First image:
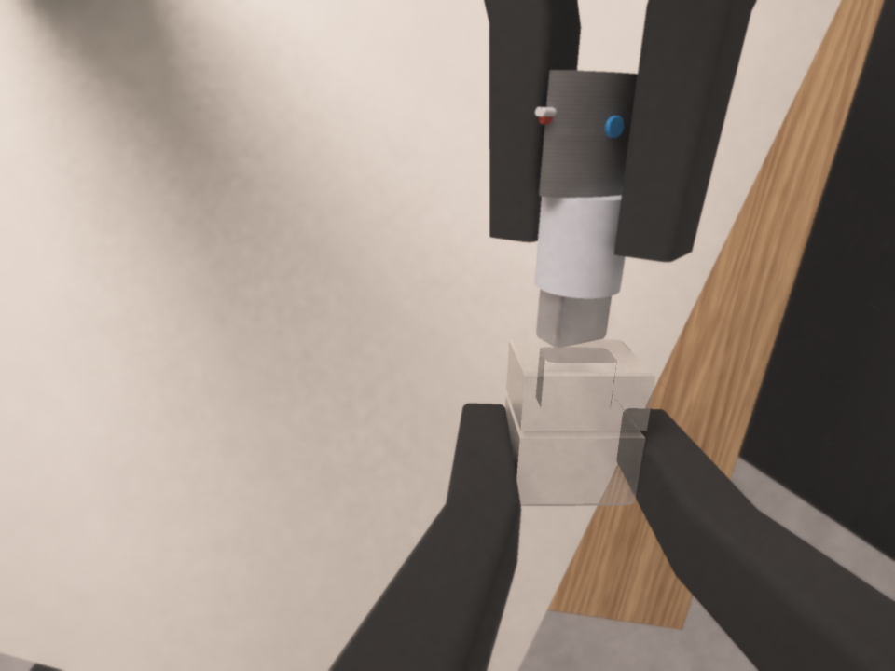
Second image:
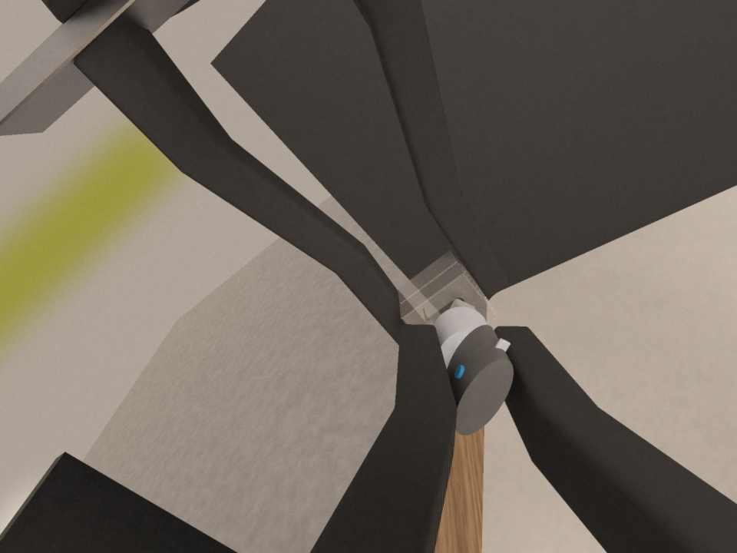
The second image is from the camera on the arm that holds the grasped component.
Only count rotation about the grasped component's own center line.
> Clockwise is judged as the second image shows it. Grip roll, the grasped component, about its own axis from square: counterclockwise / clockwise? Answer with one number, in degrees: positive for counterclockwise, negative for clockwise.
-25
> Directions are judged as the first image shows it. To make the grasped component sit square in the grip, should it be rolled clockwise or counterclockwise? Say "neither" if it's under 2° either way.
Counterclockwise
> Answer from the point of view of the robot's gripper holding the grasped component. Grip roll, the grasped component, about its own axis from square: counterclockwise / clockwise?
Clockwise
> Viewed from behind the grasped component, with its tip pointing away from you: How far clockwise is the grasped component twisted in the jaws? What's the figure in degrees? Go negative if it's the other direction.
25
